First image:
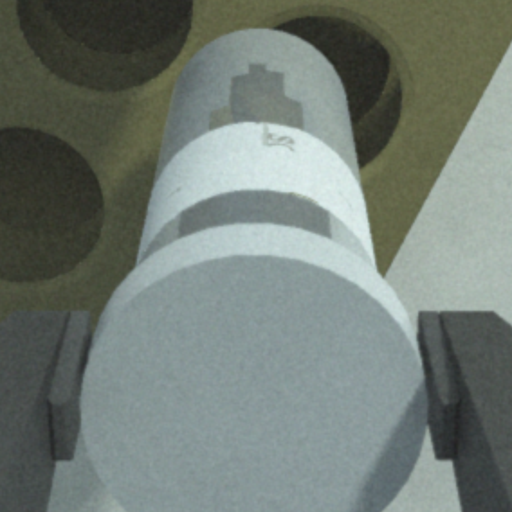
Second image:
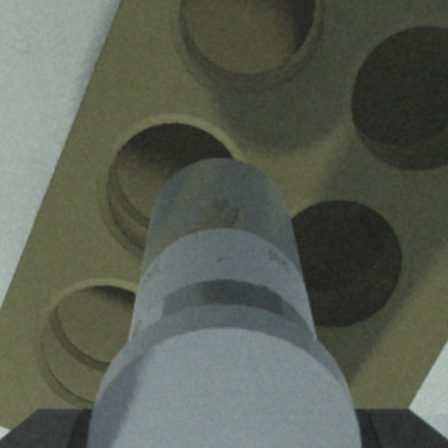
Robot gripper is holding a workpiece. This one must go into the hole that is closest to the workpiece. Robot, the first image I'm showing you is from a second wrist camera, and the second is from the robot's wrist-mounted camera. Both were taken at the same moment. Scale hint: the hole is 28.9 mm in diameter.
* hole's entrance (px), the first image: [316, 102]
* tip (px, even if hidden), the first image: [258, 115]
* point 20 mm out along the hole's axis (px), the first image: [321, 139]
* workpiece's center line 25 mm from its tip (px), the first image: [257, 166]
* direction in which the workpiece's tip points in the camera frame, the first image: [0.01, -0.44, 0.90]
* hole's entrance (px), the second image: [174, 193]
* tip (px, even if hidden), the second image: [220, 227]
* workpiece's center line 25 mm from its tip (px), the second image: [221, 265]
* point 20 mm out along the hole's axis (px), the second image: [170, 218]
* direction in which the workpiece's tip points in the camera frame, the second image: [-0.01, -0.46, 0.89]
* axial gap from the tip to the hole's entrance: 16.5 mm
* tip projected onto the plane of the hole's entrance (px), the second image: [220, 206]
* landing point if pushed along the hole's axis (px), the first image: [258, 86]
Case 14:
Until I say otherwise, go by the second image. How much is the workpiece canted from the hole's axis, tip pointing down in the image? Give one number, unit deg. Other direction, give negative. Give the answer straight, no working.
-0.4
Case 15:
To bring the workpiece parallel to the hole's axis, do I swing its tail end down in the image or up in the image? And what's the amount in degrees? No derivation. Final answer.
0.4° up
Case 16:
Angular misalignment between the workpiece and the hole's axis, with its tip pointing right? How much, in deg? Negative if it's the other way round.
-0.4
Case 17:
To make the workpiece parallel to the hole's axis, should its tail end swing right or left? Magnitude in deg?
0.4° left
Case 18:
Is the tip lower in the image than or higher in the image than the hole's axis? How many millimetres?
2.7 mm lower
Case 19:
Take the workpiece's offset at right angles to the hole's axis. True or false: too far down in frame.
True
